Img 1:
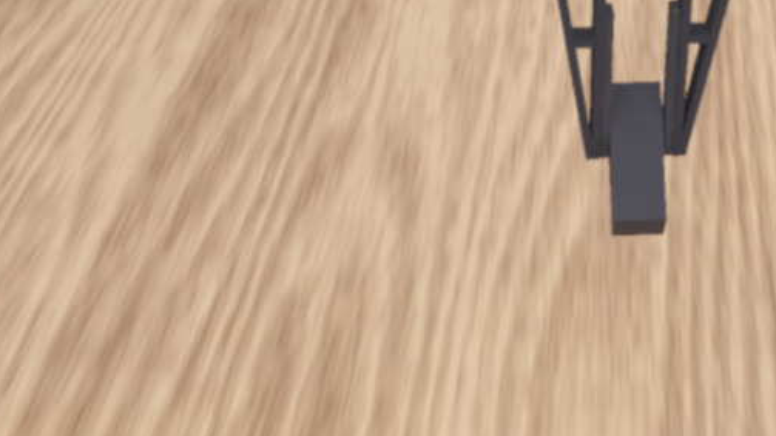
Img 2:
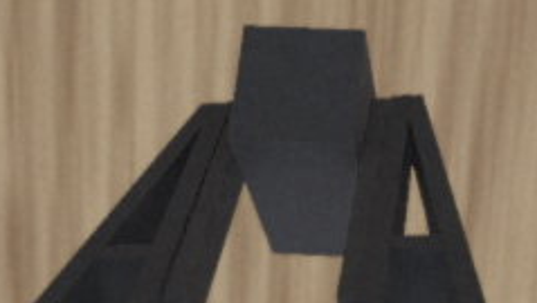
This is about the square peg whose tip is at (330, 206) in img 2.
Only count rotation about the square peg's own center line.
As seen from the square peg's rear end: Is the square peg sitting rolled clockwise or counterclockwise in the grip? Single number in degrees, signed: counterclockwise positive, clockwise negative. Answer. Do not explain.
-4
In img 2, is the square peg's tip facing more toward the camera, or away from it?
Away
